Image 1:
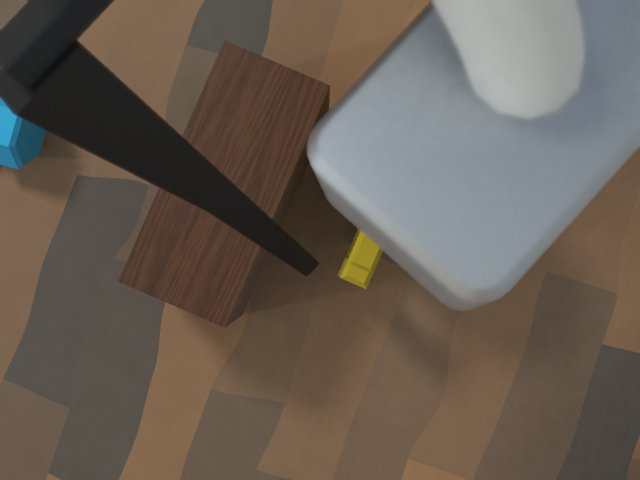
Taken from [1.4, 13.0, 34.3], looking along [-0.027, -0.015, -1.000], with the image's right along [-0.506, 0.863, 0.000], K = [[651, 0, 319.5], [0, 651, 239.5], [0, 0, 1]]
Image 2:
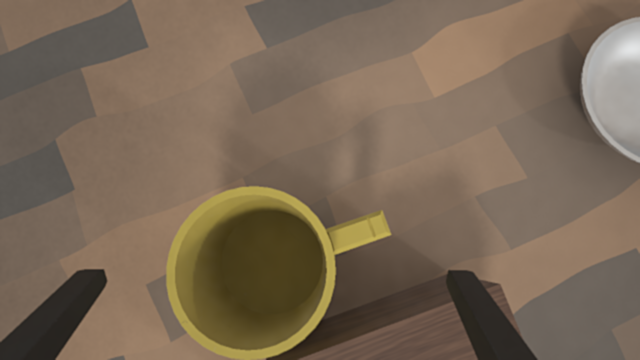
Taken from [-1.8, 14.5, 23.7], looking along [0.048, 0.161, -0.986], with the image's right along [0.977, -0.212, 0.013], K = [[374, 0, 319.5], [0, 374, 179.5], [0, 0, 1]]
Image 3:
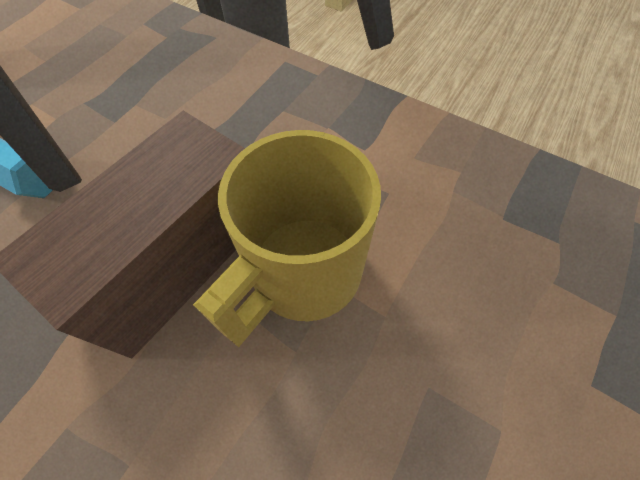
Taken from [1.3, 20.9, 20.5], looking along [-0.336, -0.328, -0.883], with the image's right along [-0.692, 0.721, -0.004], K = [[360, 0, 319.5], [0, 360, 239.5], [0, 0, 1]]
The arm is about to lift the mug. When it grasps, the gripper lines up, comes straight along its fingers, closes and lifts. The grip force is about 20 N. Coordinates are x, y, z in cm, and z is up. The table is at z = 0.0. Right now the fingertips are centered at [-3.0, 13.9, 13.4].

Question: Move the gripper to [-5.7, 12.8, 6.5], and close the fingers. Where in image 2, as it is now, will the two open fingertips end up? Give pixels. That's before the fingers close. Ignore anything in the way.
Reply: [132, 300] and [340, 300]

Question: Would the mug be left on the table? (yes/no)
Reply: no

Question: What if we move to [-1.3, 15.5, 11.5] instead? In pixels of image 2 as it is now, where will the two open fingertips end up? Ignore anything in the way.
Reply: [184, 207] and [464, 209]

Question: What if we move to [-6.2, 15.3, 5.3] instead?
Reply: [127, 245] and [317, 246]

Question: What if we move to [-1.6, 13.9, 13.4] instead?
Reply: [157, 264] and [495, 265]

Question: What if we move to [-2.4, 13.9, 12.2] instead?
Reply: [147, 267] and [453, 268]
